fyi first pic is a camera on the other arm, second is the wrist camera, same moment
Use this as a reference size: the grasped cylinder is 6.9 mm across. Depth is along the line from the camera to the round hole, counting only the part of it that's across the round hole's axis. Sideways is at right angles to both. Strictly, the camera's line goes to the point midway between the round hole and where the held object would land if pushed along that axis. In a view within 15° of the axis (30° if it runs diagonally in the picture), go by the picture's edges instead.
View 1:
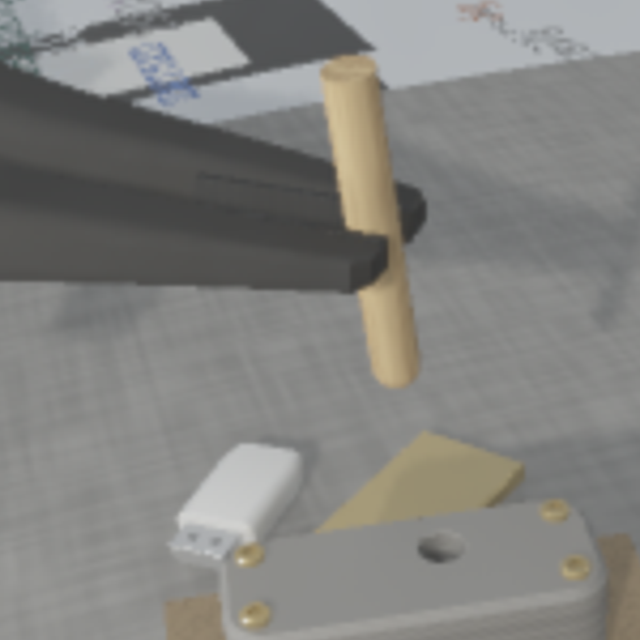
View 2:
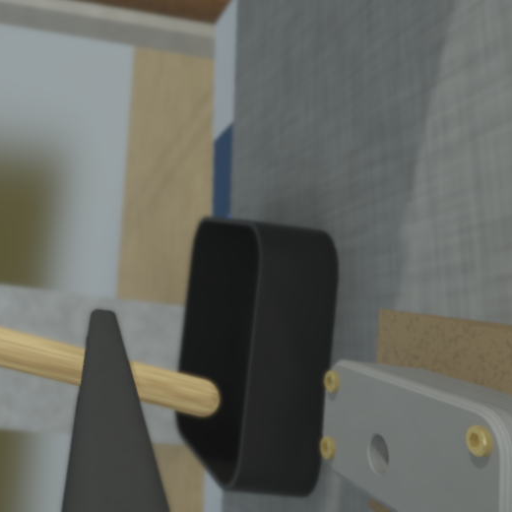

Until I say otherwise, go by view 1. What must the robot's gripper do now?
Tilt the grasped cylinder's back end 3° to the right and 9° further from the camera, pivoting on its leading end. Shift the grasped cylinder 4.4 mm to the right and 8.7 mm further from the camera. Then push it straight in.
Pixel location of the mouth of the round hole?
(441, 546)
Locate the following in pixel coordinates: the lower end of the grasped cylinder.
(399, 381)
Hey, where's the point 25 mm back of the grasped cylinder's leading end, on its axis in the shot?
(375, 240)
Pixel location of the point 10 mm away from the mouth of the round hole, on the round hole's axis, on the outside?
(437, 497)
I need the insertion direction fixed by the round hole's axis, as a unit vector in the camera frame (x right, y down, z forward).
[0.02, 0.75, 0.66]
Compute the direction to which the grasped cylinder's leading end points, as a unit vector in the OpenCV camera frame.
[0.06, 0.63, 0.77]
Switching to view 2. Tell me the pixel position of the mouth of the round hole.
(377, 454)
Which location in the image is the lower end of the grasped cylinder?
(217, 401)
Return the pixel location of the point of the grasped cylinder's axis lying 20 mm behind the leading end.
(122, 377)
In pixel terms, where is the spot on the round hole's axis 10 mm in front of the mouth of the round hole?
(333, 450)
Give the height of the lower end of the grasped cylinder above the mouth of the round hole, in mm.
37.7
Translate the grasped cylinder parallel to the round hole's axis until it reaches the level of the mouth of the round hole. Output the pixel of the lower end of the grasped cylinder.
(394, 419)
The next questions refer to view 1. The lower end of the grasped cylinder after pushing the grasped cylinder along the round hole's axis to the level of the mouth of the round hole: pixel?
(417, 583)
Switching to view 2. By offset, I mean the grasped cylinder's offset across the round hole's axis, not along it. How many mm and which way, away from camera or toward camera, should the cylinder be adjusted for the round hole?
6.8 mm away from the camera.
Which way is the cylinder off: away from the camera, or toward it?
toward
